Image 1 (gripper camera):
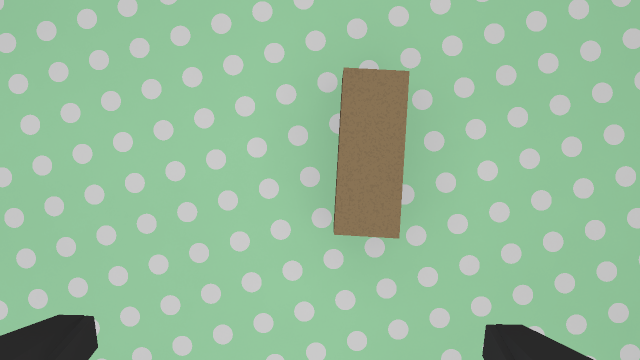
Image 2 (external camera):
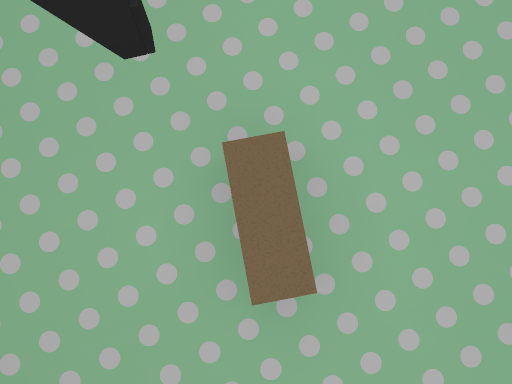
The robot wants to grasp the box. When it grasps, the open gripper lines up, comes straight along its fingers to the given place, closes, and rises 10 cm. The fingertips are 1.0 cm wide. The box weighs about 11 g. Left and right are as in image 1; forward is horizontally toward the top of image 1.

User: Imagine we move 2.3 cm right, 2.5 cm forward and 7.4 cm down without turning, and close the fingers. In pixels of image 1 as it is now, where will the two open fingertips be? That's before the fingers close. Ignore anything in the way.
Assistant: [238, 212] and [482, 216]

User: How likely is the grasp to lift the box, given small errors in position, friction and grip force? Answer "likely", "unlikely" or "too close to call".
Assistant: likely

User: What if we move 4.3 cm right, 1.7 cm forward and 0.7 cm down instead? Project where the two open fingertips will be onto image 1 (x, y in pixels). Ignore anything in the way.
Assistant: [262, 261] and [633, 268]

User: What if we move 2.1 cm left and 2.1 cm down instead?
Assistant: [61, 308] and [390, 315]

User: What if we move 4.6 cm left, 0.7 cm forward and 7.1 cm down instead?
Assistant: [70, 257] and [315, 261]
